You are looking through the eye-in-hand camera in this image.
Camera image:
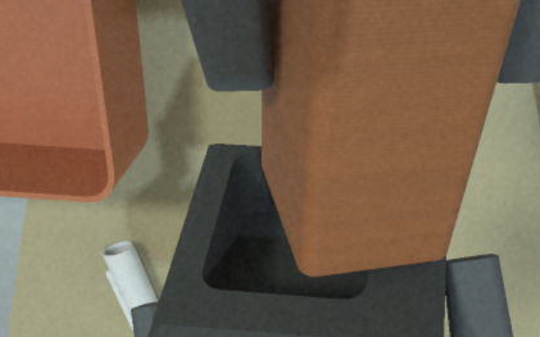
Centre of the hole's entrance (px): (295, 219)
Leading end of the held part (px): (349, 209)
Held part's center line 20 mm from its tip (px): (364, 90)
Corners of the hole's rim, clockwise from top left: (236, 150), (380, 159), (365, 301), (197, 288)
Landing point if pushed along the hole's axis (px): (349, 221)
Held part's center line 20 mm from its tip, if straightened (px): (351, 97)
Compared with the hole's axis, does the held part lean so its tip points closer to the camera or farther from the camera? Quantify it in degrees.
5 degrees closer
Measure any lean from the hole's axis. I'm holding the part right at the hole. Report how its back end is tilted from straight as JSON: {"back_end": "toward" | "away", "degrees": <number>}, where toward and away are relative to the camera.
{"back_end": "away", "degrees": 5}
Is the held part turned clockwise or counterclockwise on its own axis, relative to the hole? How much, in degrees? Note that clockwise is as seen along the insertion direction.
22 degrees counterclockwise
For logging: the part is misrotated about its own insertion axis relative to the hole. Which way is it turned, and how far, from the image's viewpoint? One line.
counterclockwise 22 degrees
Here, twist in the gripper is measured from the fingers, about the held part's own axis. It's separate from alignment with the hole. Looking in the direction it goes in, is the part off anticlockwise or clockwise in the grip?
anticlockwise
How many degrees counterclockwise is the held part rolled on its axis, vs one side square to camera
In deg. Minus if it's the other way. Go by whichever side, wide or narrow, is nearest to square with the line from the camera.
21
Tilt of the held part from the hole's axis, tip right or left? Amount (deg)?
5 degrees left
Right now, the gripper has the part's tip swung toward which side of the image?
Left
